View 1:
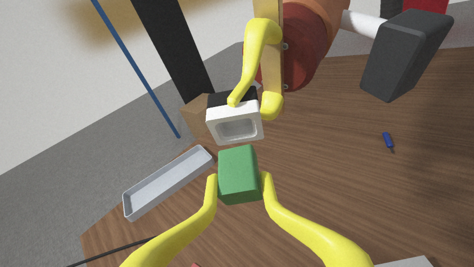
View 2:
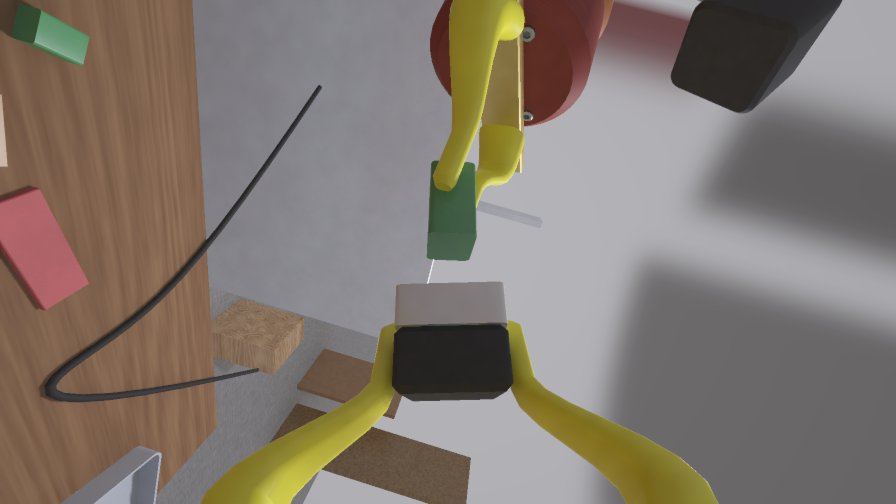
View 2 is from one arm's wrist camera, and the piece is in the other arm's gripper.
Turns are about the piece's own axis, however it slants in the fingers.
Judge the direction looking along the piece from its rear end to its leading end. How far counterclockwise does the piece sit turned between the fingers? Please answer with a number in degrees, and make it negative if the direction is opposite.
16
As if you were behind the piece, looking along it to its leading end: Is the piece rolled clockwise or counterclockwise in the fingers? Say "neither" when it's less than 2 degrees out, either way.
Counterclockwise
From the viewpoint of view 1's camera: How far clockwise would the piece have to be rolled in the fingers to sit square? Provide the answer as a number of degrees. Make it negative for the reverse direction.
16
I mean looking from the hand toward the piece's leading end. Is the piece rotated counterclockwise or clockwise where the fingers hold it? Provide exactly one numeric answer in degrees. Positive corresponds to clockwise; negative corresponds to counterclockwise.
-16
